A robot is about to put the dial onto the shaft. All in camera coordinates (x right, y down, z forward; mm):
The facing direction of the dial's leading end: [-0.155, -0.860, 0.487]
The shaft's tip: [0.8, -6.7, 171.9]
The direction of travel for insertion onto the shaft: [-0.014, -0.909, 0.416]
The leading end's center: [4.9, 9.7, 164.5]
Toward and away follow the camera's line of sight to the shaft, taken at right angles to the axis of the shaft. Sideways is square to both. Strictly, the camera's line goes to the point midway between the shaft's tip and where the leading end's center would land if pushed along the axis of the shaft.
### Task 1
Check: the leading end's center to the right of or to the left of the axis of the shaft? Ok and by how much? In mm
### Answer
right, 3.8 mm
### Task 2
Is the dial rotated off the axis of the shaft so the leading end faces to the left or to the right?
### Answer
left
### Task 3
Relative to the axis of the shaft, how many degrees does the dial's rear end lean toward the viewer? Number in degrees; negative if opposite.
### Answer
5
